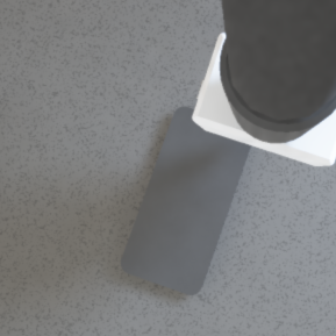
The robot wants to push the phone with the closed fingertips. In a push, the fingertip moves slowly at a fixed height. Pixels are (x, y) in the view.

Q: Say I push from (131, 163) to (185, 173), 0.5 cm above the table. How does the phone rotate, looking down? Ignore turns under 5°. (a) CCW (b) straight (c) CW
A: c
